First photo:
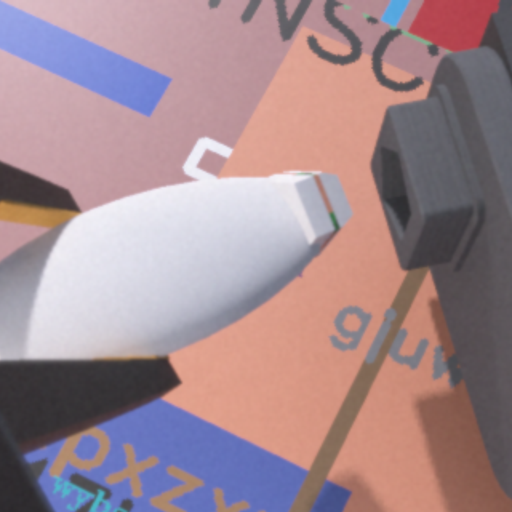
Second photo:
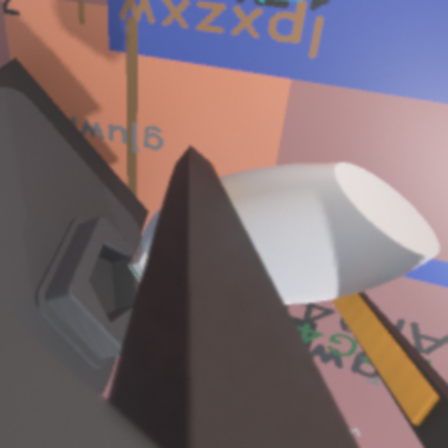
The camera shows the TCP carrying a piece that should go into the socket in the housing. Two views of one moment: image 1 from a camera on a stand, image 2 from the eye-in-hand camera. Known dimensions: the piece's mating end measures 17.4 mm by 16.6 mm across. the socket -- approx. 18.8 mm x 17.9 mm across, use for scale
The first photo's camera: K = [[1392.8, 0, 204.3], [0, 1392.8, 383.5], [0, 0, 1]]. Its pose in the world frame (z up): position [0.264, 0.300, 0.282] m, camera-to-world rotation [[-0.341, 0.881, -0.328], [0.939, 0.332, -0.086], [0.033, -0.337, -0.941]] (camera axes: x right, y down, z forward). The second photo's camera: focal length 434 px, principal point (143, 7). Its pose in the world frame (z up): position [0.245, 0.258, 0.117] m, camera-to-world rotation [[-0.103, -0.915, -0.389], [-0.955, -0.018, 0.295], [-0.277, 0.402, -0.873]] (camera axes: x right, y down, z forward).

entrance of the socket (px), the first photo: (394, 190)
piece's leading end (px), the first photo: (328, 202)
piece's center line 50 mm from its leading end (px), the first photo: (115, 287)
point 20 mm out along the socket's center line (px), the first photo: (293, 210)
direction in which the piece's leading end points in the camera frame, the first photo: [0.78, -0.36, 0.51]
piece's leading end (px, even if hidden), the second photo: (154, 265)
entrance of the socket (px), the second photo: (115, 279)
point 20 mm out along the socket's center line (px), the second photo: (172, 264)
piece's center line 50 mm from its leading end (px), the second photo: (266, 238)
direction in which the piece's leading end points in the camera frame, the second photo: [-0.38, 0.54, 0.75]
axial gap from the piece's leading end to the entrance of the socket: 12.3 mm
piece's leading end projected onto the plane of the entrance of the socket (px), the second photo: (121, 275)
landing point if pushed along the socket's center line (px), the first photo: (390, 190)

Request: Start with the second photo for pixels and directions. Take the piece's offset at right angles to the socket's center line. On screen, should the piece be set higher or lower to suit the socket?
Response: lower

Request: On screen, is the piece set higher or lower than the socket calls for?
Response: higher

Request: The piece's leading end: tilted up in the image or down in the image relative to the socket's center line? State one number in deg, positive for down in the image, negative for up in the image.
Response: -1

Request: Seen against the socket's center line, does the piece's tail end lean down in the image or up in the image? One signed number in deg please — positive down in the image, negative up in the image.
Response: +1

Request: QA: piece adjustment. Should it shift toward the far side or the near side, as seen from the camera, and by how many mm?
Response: Near side, 2.7 mm

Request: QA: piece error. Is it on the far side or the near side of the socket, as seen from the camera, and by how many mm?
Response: Far side, 2.7 mm

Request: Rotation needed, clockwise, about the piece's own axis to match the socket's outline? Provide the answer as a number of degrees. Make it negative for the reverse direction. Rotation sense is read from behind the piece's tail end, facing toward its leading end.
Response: -1

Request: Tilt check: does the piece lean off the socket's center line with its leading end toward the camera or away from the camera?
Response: away

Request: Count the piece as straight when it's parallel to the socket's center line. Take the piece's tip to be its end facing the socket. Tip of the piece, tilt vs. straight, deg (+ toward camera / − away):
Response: -27°
